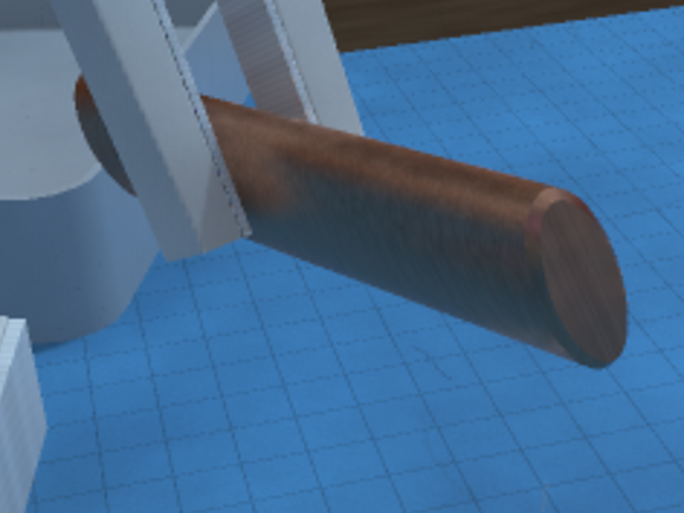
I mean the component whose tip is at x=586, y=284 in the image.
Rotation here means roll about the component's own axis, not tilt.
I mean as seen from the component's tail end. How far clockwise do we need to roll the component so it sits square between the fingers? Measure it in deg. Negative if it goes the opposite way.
-21

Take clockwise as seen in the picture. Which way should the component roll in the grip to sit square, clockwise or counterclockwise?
clockwise

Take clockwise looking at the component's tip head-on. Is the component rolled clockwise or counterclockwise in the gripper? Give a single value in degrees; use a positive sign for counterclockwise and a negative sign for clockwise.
+21

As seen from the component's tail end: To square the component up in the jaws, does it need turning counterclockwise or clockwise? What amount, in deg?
counterclockwise, 21 degrees
